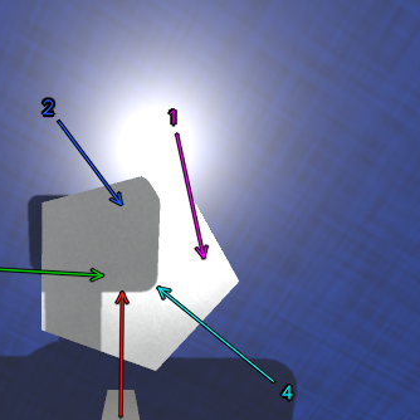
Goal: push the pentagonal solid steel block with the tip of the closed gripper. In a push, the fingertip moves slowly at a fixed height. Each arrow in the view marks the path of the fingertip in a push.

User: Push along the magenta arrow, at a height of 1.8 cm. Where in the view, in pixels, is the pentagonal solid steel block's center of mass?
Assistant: (129, 261)

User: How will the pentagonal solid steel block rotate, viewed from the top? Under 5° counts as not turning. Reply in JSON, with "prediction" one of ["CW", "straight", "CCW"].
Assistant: {"prediction": "CW"}
